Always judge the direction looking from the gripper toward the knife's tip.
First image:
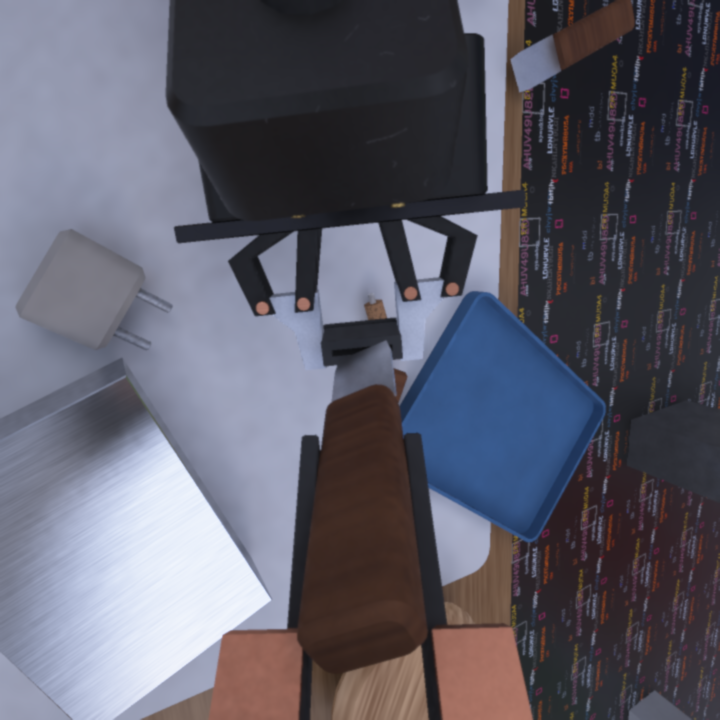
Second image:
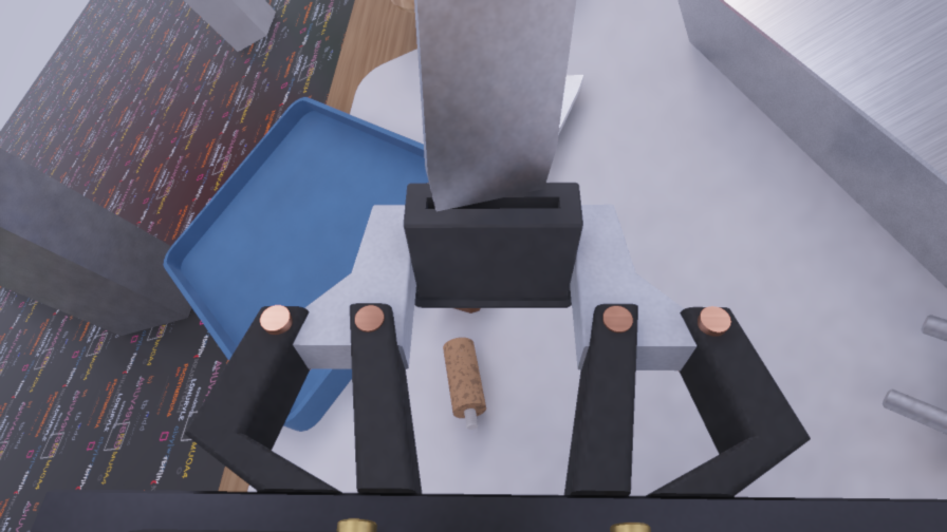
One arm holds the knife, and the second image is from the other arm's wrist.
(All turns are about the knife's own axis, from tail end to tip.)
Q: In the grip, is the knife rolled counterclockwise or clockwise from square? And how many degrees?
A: 25.3° counterclockwise
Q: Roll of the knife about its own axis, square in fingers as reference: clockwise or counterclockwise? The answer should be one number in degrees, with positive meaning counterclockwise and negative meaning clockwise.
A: 25.3
